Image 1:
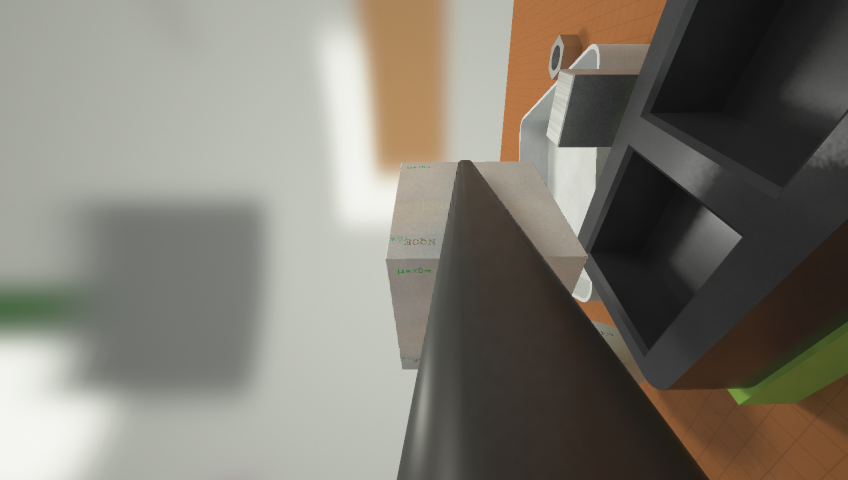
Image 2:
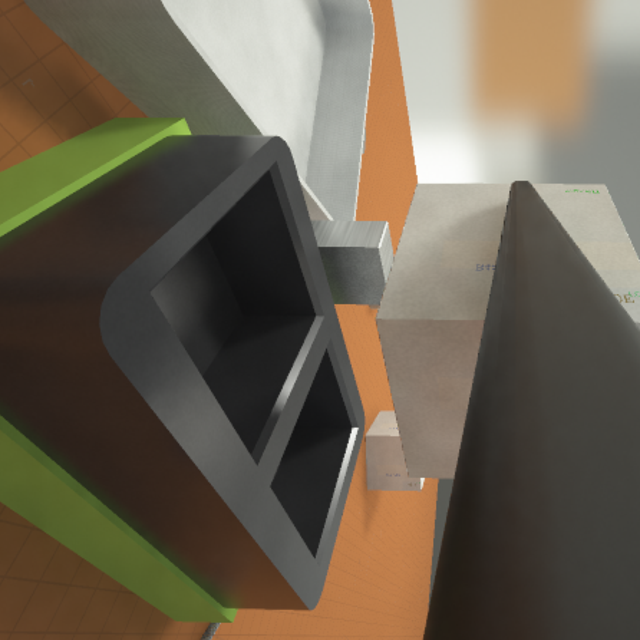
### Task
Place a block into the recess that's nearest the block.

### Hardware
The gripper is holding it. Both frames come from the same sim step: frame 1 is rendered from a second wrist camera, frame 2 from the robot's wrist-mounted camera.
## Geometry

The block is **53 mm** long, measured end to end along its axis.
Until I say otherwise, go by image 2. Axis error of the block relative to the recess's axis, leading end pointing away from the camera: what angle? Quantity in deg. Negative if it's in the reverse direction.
0

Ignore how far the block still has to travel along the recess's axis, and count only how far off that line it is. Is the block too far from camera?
No

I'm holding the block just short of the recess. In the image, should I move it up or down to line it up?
up

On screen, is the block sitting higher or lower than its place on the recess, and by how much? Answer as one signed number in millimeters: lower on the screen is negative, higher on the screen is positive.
-4 mm

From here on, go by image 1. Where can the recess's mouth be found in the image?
x=636, y=247

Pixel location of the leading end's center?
x=536, y=260

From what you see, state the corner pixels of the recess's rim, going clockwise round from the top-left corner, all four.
x=629, y=150, x=735, y=237, x=643, y=350, x=586, y=252

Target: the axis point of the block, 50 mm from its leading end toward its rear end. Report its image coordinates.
x=408, y=262

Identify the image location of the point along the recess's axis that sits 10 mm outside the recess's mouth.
x=612, y=247

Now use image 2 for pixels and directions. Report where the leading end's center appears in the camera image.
x=412, y=325

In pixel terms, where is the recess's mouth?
x=267, y=308

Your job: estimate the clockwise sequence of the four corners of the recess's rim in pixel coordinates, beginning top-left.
x=275, y=169, x=321, y=316, x=258, y=455, x=160, y=292

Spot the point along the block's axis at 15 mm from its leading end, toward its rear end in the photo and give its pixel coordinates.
x=467, y=326

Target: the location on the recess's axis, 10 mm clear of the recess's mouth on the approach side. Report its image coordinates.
x=301, y=308

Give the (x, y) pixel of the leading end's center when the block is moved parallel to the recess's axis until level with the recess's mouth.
x=257, y=323

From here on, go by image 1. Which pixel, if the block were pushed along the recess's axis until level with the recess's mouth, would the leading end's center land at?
x=644, y=259
